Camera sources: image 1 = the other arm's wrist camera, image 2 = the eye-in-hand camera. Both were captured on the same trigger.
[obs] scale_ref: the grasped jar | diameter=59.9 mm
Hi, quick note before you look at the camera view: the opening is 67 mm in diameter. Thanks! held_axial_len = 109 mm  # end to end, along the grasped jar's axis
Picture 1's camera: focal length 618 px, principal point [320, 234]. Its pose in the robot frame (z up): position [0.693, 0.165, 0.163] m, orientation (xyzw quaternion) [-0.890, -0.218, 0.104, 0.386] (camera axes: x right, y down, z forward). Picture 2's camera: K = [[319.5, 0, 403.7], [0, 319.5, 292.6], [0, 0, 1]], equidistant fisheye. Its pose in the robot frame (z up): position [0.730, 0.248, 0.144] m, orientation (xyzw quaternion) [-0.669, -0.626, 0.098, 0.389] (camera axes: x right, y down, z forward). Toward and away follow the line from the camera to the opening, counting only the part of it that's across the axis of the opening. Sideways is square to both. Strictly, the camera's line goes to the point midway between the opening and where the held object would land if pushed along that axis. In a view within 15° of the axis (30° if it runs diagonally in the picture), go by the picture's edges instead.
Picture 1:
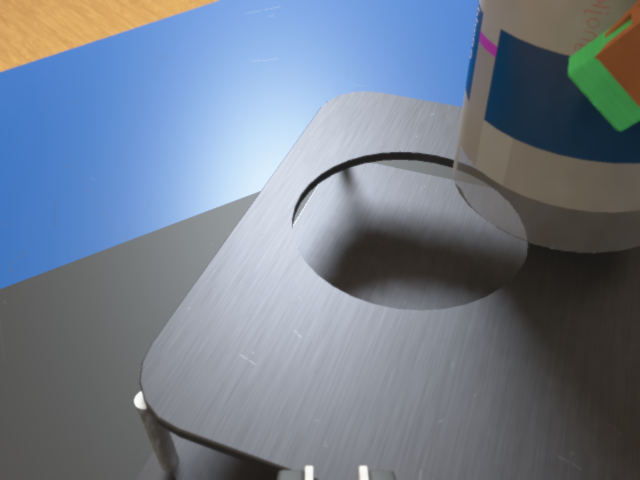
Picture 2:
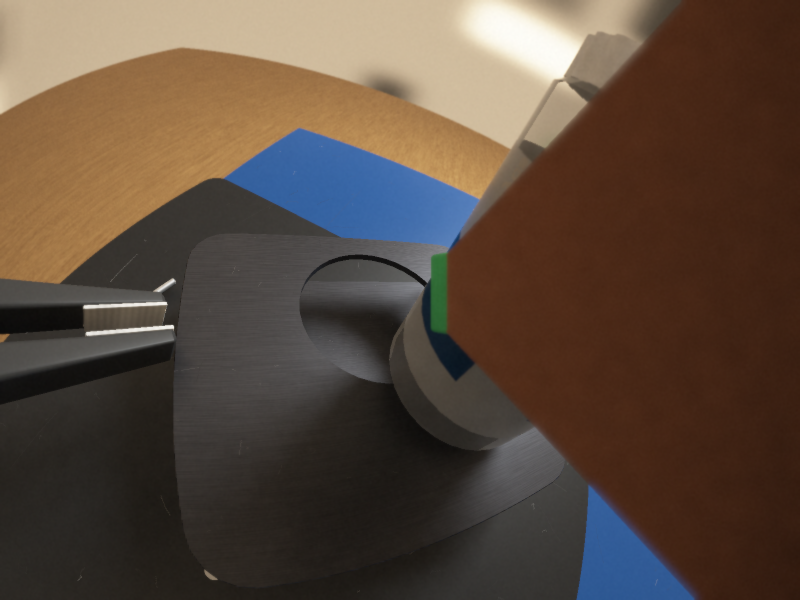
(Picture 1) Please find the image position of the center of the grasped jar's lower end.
[559, 185]

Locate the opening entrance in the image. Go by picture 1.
[408, 220]

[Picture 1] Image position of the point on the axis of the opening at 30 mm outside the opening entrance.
[418, 131]

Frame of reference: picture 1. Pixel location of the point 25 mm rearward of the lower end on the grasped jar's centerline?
[582, 107]

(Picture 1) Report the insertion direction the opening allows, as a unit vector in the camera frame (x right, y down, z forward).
[0.02, 0.73, 0.68]

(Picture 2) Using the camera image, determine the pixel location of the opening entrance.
[379, 310]

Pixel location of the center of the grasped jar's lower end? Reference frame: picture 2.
[462, 375]

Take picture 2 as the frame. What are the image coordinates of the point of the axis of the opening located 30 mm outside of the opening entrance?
[405, 258]

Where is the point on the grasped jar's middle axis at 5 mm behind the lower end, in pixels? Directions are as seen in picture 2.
[469, 369]

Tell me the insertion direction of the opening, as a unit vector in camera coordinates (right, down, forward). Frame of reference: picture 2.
[-0.36, 0.64, 0.68]

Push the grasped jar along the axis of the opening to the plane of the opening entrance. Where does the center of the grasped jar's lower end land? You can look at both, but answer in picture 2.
[453, 384]

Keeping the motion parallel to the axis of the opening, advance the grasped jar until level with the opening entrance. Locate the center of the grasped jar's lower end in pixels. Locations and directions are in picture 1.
[552, 206]

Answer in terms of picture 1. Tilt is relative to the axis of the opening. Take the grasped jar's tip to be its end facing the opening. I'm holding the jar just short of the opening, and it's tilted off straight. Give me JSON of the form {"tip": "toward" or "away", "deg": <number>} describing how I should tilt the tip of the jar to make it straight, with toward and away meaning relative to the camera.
{"tip": "away", "deg": 1.7}

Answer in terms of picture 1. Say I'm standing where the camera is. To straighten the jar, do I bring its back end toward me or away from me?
Toward

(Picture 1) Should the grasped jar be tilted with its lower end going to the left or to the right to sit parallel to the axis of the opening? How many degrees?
Left, 0.4°

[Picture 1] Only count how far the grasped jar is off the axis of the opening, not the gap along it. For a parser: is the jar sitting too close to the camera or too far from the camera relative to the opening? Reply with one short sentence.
It is too far from the camera.

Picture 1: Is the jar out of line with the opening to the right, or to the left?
right

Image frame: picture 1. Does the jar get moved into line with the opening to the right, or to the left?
left
